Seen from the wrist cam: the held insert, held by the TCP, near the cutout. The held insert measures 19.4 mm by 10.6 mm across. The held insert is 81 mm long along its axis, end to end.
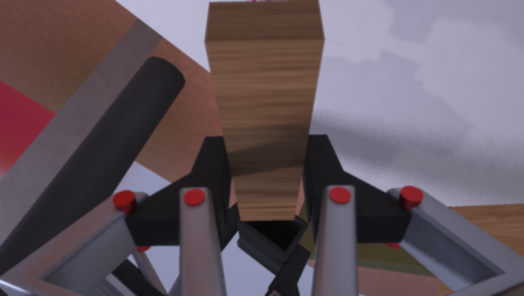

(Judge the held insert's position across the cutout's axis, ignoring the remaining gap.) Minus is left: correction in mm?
3.1 mm
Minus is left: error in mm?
-3.1 mm
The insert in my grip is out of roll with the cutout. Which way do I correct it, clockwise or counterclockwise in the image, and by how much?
Clockwise, by 37°.
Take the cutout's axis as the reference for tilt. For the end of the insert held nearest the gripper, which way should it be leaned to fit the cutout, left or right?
right
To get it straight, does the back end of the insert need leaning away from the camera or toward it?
Toward the camera
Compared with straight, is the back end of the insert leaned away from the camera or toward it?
Away from the camera
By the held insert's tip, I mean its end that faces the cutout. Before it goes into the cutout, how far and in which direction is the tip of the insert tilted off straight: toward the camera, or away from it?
4° toward the camera
